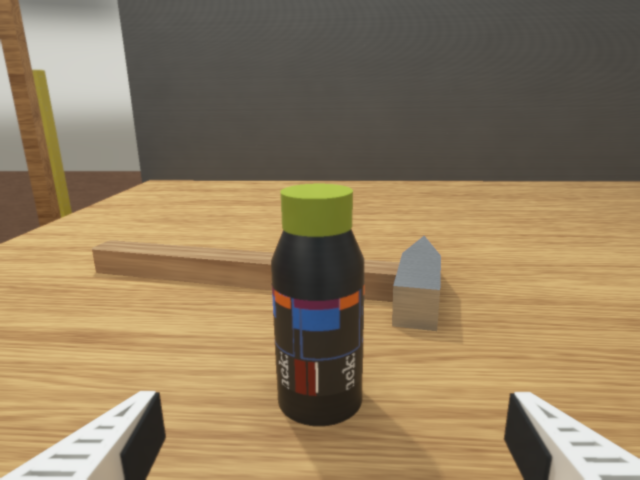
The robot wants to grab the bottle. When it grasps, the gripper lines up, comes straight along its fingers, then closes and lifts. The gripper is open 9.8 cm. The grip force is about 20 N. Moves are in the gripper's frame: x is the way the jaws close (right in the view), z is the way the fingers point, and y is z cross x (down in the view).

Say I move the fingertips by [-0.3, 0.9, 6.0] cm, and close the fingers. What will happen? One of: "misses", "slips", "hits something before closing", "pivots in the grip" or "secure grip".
secure grip

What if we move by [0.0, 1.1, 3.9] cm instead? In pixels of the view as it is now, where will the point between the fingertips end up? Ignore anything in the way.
[332, 368]

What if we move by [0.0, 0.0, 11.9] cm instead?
[332, 265]

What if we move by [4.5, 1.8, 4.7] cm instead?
[447, 372]
